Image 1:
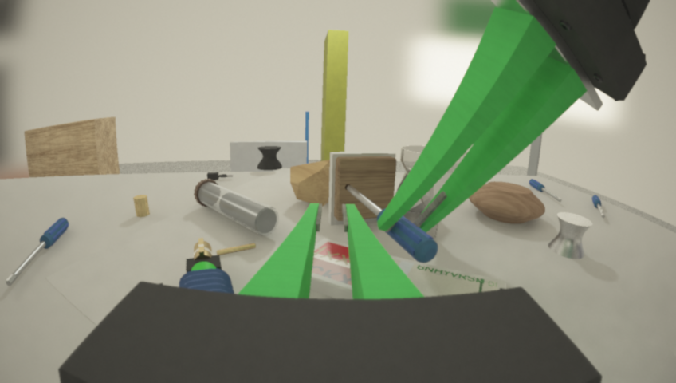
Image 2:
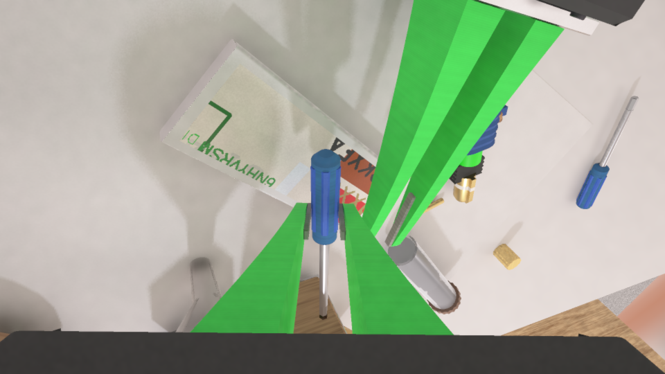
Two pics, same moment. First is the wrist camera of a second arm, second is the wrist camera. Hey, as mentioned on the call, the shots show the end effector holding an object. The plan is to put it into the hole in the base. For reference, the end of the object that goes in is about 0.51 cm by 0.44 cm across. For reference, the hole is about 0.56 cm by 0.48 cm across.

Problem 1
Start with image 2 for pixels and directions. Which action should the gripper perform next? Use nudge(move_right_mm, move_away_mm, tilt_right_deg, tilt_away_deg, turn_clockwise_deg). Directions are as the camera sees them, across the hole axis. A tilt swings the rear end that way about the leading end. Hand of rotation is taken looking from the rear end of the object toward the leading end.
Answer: nudge(0.1, 0.1, 0, 0, 0)
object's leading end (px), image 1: (349, 188)
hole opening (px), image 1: (347, 187)
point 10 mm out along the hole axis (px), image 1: (351, 190)
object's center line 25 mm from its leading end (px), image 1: (360, 196)
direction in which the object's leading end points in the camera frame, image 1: [-0.29, -0.27, 0.92]
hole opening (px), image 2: (323, 315)
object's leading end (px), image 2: (323, 313)
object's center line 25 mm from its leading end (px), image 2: (323, 288)
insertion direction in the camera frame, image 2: [-0.03, 0.76, 0.64]
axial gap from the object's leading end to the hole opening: 3.3 mm
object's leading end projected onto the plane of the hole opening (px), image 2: (323, 316)
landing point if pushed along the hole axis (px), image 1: (347, 187)
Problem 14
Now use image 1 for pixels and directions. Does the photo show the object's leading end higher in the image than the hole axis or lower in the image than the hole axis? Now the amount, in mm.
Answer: 0.0 mm
